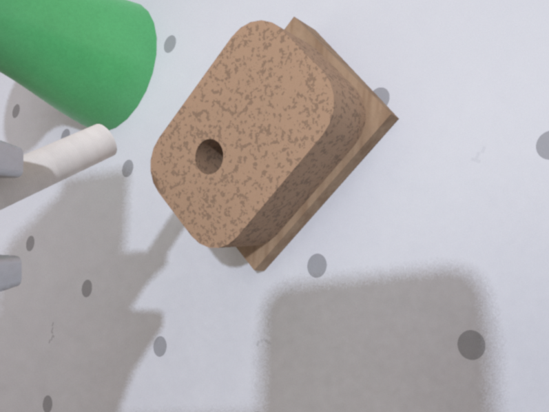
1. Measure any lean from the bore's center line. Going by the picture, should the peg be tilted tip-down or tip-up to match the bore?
tip-down

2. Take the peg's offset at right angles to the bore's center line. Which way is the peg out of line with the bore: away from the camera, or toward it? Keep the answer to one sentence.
It is out of line away from the camera.

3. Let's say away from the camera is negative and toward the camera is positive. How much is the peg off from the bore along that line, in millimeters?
-5.9 mm

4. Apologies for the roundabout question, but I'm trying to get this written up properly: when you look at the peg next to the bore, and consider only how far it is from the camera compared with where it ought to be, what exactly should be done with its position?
Move it closer to the camera

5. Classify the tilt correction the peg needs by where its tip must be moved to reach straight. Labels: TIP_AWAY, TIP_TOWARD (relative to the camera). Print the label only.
TIP_AWAY

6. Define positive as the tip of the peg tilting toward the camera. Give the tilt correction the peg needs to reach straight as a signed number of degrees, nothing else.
-6

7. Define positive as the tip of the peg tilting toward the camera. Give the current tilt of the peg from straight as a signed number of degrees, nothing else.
6
